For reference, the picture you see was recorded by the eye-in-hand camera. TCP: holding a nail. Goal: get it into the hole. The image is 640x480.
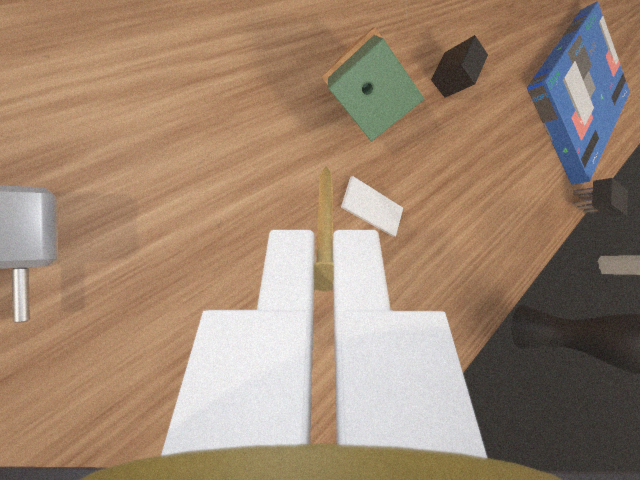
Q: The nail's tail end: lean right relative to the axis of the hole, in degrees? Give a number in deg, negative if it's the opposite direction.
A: -1

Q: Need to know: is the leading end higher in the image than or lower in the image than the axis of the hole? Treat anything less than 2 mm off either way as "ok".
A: Lower

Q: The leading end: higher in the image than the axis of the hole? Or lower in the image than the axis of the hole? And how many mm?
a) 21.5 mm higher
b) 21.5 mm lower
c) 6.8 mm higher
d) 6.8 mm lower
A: b

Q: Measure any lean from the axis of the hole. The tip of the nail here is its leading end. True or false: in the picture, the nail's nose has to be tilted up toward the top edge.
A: False

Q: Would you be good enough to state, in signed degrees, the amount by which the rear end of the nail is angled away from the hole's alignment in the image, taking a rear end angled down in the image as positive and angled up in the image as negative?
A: +8°

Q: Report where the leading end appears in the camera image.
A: (325, 167)

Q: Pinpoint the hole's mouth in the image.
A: (367, 89)

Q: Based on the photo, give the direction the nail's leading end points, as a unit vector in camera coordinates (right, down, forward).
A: [0.02, -0.64, 0.77]

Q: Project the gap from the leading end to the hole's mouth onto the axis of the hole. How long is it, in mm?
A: Unclear when looking along the axis: probably 36 to 55 mm. A side view would help.

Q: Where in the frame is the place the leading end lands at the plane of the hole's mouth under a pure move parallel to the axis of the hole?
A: (325, 135)

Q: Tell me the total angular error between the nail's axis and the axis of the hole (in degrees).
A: 8 deg
